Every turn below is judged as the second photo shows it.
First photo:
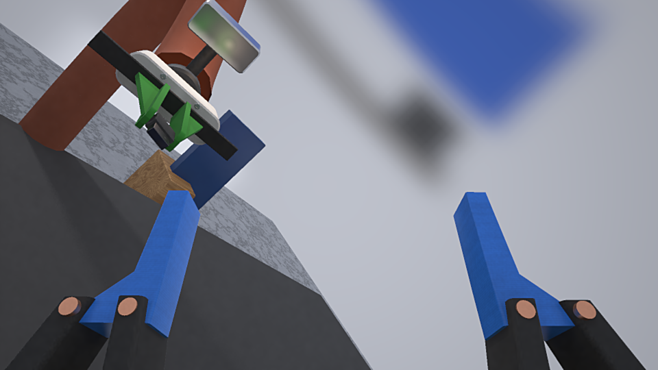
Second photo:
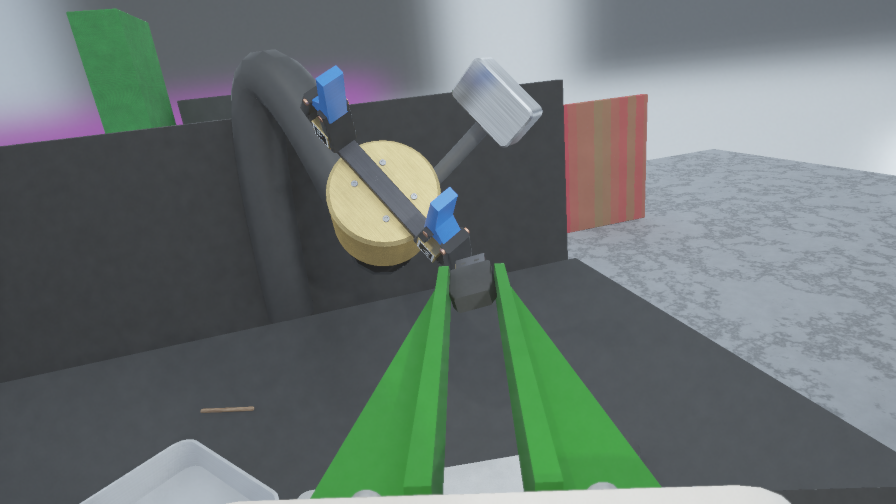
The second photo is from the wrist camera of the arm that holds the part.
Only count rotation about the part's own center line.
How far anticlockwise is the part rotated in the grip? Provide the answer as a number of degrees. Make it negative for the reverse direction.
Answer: 14

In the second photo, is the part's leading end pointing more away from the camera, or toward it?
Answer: away

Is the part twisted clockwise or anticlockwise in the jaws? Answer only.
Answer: anticlockwise
